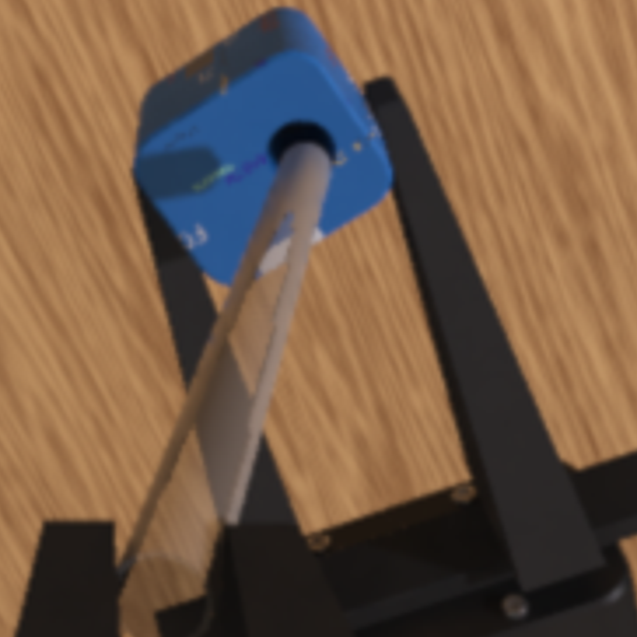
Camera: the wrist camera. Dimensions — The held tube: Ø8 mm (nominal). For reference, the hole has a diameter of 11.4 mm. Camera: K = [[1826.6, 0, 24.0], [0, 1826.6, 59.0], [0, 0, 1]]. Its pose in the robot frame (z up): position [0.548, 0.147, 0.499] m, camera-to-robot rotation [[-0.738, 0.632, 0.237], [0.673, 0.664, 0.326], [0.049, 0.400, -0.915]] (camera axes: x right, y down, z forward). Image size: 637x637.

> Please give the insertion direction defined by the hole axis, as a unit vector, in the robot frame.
[0.00, 0.21, -0.98]
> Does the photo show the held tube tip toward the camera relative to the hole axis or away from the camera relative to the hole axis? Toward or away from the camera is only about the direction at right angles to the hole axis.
toward
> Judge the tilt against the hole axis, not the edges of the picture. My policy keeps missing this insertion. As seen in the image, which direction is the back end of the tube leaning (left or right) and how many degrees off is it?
Left, 6 degrees
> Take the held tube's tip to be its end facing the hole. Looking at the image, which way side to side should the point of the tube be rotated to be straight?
Left
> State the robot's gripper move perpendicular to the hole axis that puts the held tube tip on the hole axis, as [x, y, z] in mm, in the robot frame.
[0.9, 1.1, 0.2]
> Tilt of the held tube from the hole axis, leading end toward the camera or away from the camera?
away
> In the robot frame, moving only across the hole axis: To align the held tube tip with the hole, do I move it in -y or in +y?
+y
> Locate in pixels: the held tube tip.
[305, 168]
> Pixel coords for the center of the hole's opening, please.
[301, 153]
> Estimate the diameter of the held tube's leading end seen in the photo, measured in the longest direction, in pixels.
51 px
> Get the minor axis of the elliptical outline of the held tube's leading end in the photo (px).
49 px
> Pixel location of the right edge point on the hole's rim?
[336, 147]
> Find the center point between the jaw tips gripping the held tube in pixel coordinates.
[167, 565]
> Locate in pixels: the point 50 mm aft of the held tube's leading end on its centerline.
[278, 250]
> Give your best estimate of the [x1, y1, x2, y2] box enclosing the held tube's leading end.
[280, 143, 331, 192]
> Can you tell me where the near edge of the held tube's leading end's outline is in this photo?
[301, 143]
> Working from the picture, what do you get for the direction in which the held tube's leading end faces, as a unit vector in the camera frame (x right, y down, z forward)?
[0.22, -0.16, 0.96]
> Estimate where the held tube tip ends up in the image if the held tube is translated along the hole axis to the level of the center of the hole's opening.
[301, 144]
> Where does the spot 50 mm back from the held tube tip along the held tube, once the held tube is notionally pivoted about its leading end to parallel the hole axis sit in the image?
[326, 286]
